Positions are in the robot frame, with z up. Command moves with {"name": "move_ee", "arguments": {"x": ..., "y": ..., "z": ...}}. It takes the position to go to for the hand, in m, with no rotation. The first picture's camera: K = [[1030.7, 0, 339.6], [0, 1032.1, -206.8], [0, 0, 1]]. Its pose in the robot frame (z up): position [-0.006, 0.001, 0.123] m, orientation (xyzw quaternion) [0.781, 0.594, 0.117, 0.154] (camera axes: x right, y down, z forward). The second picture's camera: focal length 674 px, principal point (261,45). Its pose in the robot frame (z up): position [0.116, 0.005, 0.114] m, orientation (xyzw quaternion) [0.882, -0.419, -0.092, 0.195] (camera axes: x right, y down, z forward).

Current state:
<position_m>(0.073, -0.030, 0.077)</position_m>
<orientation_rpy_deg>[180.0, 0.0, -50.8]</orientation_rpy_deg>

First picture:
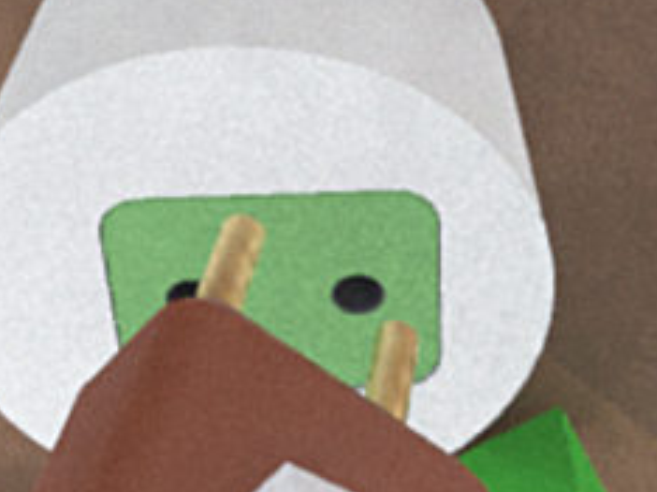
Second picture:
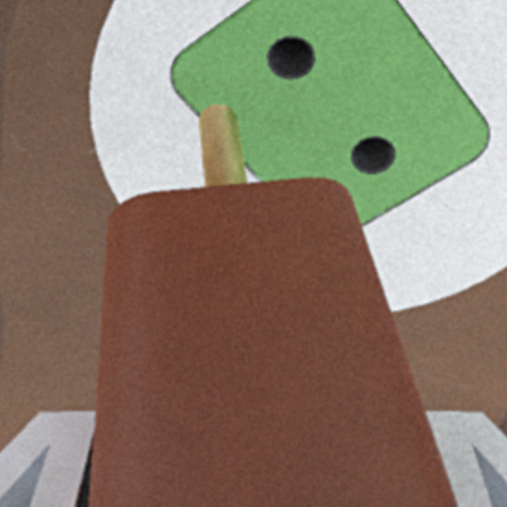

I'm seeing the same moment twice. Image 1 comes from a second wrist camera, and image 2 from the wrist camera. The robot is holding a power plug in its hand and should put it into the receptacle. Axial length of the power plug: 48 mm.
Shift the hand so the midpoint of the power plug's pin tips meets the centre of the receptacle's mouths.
{"name": "move_ee", "arguments": {"x": 0.085, "y": -0.039, "z": 0.066}}
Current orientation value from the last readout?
[180.0, 0.0, -50.8]
